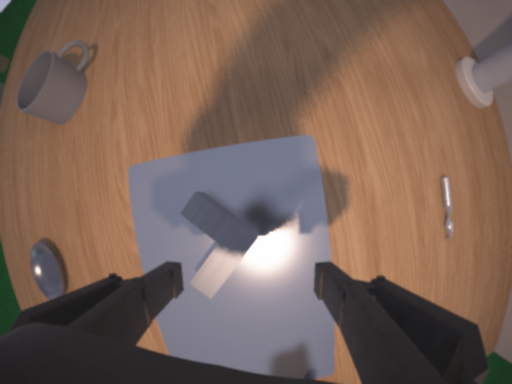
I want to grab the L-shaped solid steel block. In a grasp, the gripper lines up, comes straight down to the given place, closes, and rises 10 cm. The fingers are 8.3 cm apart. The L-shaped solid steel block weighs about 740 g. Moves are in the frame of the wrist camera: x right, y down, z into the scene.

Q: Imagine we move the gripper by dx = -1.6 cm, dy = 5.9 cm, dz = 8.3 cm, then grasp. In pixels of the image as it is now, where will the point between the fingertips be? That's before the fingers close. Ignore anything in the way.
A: (235, 300)

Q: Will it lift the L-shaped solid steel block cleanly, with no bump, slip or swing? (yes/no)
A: no

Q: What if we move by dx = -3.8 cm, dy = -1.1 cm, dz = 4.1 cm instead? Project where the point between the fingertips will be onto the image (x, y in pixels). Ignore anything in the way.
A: (201, 245)

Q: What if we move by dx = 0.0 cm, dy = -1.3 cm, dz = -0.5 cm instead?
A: (246, 262)

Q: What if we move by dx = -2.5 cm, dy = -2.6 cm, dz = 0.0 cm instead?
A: (206, 238)

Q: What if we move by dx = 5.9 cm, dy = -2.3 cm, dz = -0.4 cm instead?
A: (345, 241)
